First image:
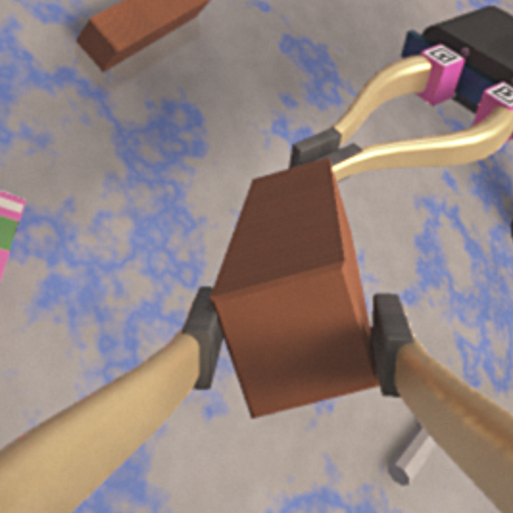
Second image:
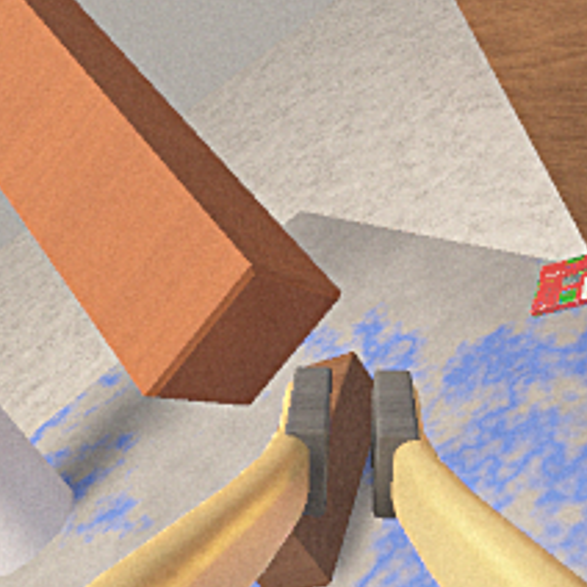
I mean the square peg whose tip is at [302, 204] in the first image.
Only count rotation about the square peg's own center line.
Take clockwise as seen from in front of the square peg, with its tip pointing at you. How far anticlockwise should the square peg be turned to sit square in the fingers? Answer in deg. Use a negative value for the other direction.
19

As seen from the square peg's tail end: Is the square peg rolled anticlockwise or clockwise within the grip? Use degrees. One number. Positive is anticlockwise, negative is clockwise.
19

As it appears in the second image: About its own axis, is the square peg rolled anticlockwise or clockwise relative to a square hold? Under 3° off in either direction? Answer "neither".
clockwise
